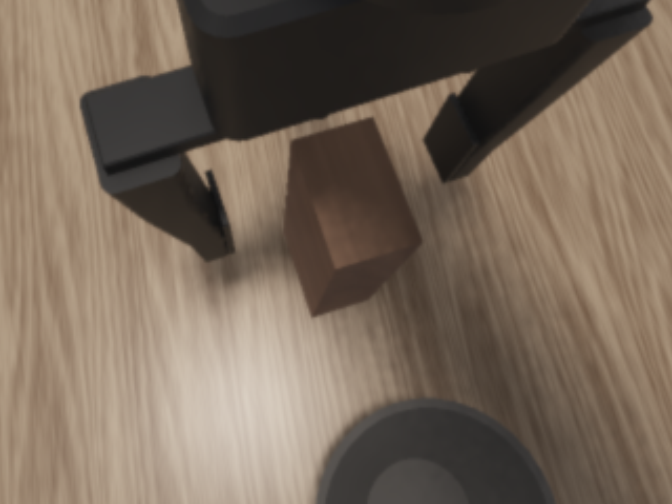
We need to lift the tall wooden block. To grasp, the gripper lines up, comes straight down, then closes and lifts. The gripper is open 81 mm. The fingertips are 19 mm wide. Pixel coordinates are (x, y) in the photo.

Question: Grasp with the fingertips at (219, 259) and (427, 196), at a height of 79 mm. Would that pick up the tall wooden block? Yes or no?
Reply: Yes
